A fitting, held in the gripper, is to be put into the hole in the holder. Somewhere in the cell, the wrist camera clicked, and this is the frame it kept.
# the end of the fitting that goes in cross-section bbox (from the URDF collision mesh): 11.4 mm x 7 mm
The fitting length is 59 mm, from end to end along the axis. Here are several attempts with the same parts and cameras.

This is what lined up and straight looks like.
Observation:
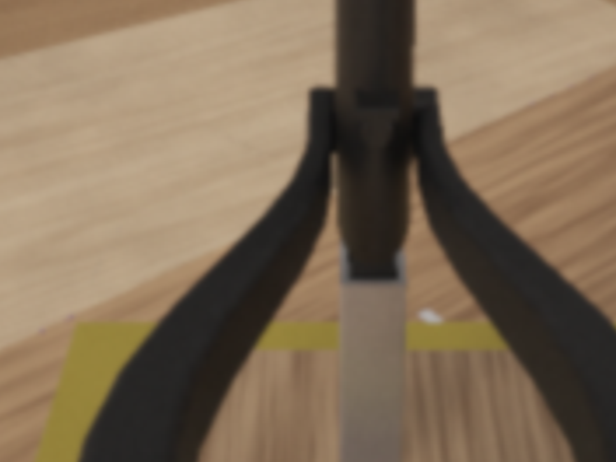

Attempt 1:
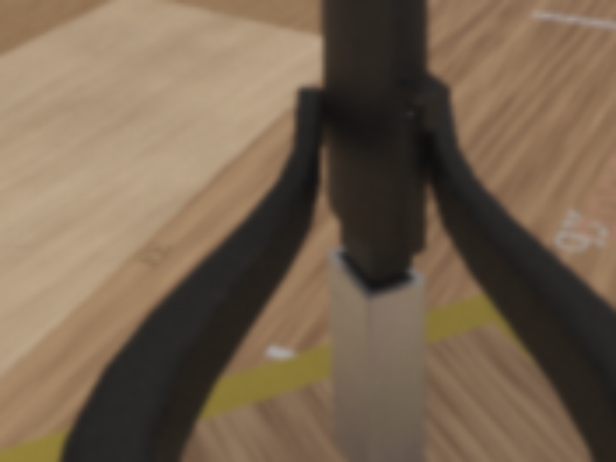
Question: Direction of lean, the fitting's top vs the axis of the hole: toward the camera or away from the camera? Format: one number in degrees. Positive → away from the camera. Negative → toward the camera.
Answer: 0
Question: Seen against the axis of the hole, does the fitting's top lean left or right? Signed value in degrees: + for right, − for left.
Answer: 0
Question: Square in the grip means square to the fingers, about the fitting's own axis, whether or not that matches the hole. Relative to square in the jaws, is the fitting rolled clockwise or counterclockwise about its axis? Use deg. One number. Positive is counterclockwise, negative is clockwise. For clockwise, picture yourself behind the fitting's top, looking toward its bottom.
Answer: +26
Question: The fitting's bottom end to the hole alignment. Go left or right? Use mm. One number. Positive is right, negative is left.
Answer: 0.0
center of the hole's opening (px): [375, 266]
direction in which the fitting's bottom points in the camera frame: [0.02, 0.92, 0.39]

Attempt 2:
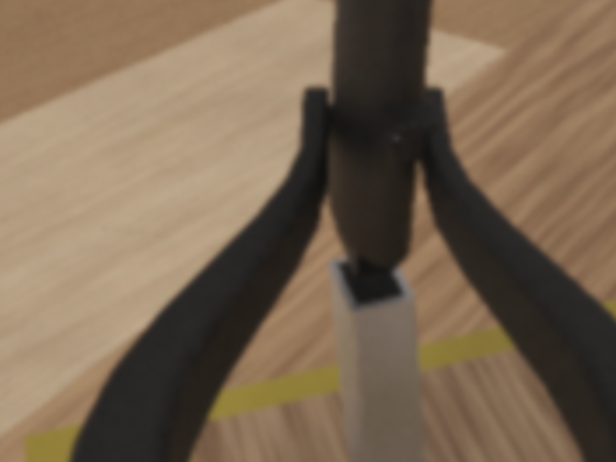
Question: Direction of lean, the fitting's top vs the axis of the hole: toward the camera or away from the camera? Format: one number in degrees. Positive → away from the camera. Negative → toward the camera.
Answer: -8
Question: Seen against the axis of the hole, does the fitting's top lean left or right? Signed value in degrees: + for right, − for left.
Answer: +7
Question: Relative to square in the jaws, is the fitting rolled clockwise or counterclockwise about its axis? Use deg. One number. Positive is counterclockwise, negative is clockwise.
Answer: +16
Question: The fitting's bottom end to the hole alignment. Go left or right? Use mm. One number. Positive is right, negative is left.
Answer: +0.4
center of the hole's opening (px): [370, 278]
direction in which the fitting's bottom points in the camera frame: [-0.04, 0.86, 0.50]

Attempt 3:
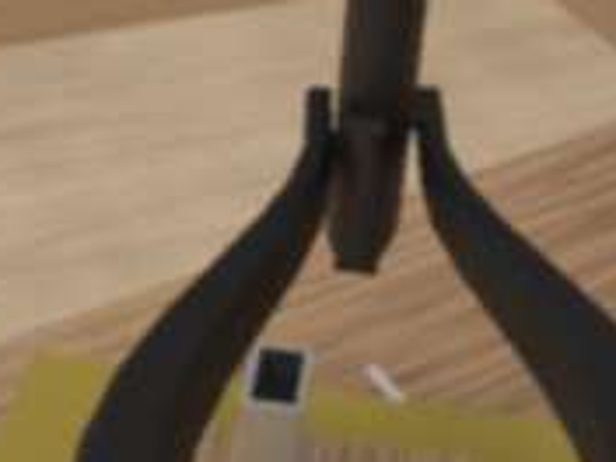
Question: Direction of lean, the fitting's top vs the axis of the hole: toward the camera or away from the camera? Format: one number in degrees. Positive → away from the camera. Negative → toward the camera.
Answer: 0
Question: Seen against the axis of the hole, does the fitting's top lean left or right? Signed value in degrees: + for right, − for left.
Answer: 0
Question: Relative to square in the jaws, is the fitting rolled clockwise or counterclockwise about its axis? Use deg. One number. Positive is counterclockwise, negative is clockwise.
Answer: -9
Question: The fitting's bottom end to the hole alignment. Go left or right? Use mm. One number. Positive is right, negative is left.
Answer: -11.4
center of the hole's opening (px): [278, 375]
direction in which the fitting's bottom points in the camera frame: [-0.08, 0.87, 0.49]

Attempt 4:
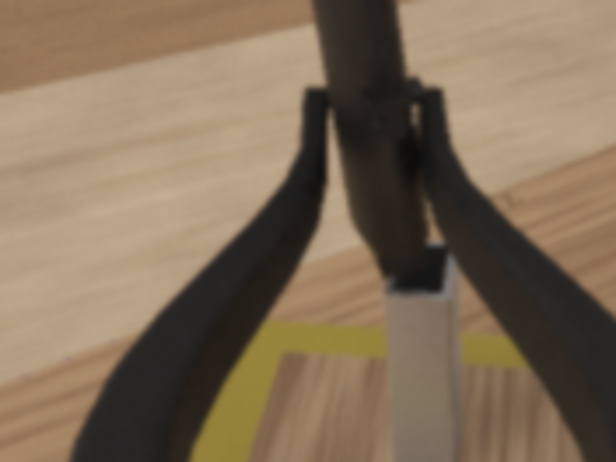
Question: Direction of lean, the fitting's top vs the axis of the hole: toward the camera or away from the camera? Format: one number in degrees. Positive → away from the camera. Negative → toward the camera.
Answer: 0
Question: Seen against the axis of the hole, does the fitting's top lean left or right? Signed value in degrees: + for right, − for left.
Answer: -5
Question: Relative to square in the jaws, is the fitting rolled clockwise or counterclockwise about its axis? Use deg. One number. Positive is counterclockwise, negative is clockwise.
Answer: +13
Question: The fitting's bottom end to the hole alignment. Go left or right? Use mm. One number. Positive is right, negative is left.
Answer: +4.2
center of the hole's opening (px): [421, 267]
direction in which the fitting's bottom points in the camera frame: [0.15, 0.90, 0.42]

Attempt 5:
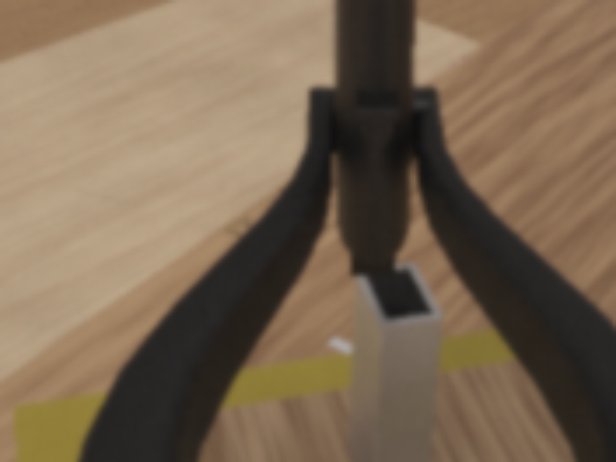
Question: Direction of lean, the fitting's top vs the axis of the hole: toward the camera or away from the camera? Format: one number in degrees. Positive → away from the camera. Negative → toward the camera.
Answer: -1
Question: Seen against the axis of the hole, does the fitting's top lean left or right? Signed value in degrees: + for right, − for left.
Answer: -2
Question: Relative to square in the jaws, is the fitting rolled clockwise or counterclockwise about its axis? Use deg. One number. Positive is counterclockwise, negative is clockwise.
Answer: 0
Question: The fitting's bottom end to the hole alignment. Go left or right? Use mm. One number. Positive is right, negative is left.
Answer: +4.4
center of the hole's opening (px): [398, 293]
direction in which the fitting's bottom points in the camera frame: [0.00, 0.90, 0.44]

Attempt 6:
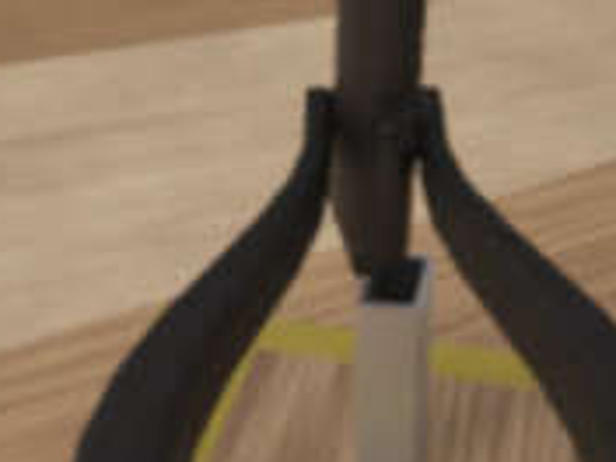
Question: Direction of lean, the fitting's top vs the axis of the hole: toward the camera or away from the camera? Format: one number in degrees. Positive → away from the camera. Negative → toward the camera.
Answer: -1
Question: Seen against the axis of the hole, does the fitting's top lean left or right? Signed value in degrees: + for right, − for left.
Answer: +2
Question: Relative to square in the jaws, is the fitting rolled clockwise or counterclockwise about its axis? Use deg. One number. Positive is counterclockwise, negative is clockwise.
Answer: +12
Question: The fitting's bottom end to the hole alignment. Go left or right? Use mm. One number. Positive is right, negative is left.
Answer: +4.6
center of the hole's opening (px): [396, 278]
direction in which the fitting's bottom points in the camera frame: [-0.03, 0.89, 0.45]

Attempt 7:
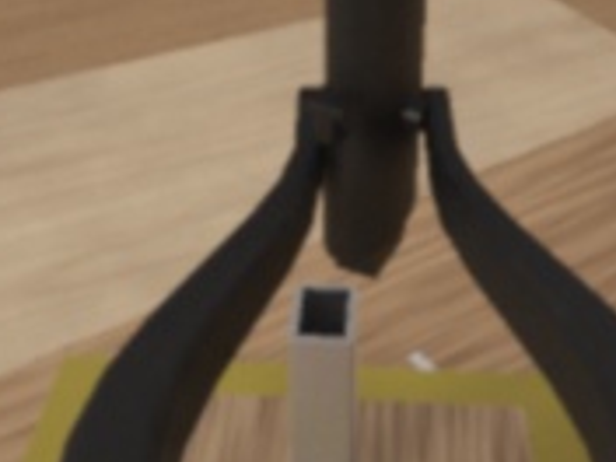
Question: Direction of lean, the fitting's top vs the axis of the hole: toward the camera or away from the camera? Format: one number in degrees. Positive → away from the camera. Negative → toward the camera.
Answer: -2
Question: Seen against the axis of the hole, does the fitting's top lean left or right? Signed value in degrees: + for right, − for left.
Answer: +1
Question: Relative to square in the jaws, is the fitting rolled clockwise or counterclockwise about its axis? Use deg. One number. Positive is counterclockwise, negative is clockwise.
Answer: -25
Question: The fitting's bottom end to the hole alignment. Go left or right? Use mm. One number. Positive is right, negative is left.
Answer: -7.4
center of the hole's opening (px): [323, 311]
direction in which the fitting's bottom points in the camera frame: [-0.01, 0.89, 0.45]
